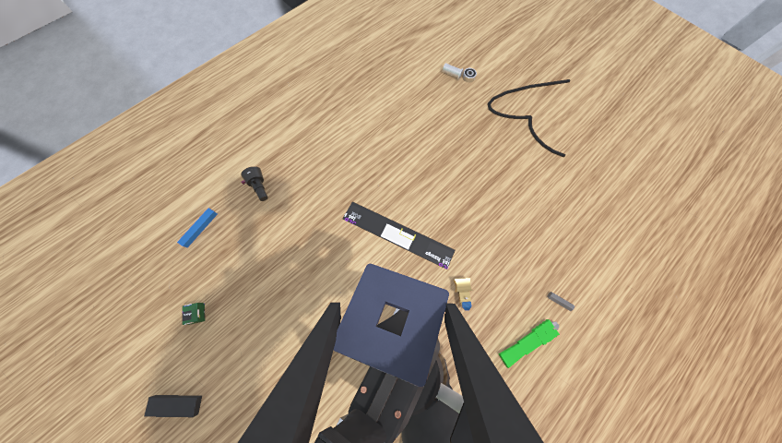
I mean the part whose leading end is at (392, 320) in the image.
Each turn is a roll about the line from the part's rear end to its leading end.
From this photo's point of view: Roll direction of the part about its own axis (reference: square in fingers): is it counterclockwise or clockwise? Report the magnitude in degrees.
19.8° clockwise
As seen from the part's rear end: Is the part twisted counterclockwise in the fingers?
No
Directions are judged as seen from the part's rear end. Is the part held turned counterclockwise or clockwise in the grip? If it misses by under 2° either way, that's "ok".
Clockwise
